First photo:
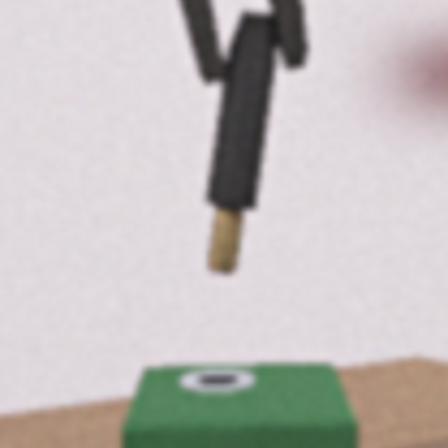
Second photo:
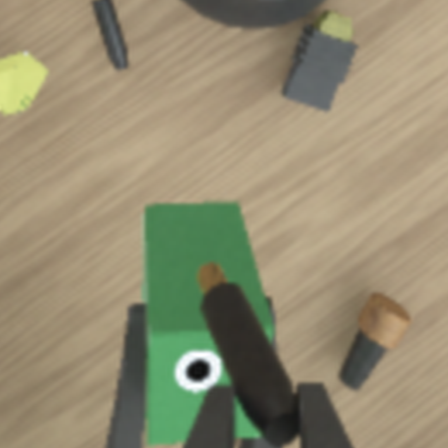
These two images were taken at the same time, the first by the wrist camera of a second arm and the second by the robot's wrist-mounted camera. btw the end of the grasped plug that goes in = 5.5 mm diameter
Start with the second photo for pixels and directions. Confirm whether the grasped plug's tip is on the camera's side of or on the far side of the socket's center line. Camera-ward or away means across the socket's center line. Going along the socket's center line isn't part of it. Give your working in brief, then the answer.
The second photo: tip at x=208, y=272, socket at x=198, y=370
The first photo: tip at x=221, y=272, socket at x=217, y=379
Let g be the gap along the axis, d the offset away from the second photo's camera, and s the offset to the right in the second photo
s ≈ 5.2 mm
In the second photo it looks -17.4 mm out along the axis: 0.62 g + 0.78 d - 0.02 s = -17.4
In the first photo it looks 16.8 mm out along the axis: 0.97 g - 0.24 d + 0.04 s = 16.8
Solving: g = 9.7 mm, d = -29.9 mm
Answer: Camera's side
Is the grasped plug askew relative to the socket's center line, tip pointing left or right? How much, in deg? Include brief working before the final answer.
Tip at x=208, y=272
30 mm back along its center line: x=253, y=368
If it were straight, that would be at x=226, y=374
The difference has a component of 28.7 px right
At about 5.88 px/mm, that's 28.7 / 5.88 = 4.9 mm
Its rear end leans asin(4.9 / 30) = 9° that way, so its tip points left
Answer: Left, 9°
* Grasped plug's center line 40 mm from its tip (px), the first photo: x=254, y=38
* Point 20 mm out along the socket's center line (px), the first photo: x=215, y=230
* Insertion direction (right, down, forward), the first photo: [0.02, 0.99, -0.12]
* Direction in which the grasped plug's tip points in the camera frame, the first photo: [-0.14, 0.98, -0.14]
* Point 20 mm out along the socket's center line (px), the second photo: x=207, y=439
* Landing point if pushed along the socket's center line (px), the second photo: x=204, y=247
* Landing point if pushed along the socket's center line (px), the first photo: x=222, y=332
